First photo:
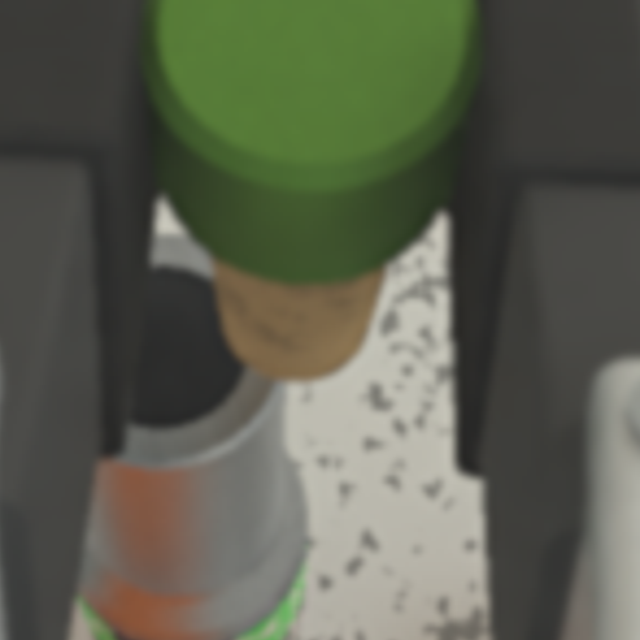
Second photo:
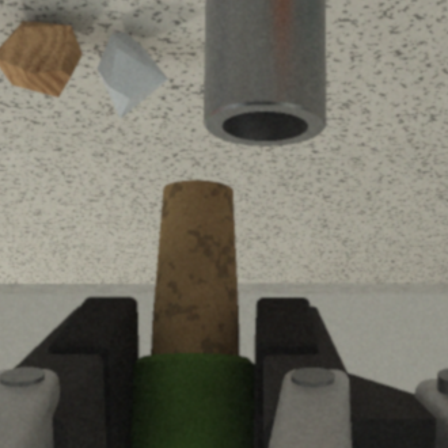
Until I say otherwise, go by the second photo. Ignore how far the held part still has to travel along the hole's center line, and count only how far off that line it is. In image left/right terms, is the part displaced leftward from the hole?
Yes
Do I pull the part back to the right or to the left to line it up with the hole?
right
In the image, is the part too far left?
Yes
